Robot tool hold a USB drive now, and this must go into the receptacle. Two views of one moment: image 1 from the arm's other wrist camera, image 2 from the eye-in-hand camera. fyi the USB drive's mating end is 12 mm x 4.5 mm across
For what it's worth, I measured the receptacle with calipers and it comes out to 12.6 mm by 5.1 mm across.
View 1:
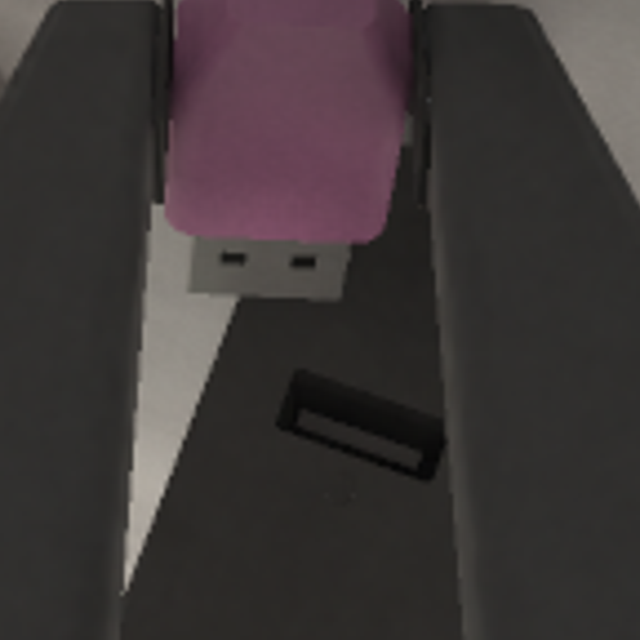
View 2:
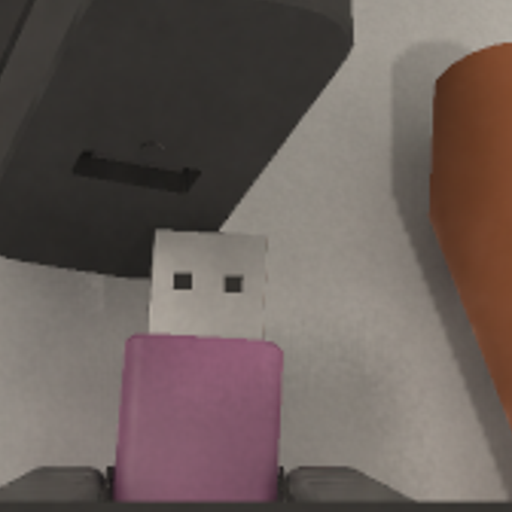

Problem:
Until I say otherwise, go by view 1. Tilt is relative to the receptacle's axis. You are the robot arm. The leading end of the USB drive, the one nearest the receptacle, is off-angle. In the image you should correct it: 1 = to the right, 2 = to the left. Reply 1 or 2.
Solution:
1

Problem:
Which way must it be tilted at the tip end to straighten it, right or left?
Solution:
right

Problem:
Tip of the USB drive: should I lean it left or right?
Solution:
Right.

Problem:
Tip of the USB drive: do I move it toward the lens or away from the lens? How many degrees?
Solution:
Away from the lens, 10°

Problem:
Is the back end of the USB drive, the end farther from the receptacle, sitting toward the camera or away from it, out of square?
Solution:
Away from it

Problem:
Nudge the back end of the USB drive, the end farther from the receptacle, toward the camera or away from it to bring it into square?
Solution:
Toward the camera

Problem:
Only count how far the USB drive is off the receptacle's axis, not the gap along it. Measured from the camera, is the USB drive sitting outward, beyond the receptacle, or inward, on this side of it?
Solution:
Outward

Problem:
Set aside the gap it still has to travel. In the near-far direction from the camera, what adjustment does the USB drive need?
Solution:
Move it nearer the camera.

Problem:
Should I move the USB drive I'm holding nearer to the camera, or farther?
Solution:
I should move it nearer.

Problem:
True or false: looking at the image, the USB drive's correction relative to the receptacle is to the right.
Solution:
True

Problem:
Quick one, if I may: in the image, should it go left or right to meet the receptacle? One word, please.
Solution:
right

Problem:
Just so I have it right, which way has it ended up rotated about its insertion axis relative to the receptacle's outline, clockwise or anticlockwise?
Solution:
Anticlockwise

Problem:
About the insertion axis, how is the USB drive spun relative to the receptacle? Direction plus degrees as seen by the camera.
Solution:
CCW 19°
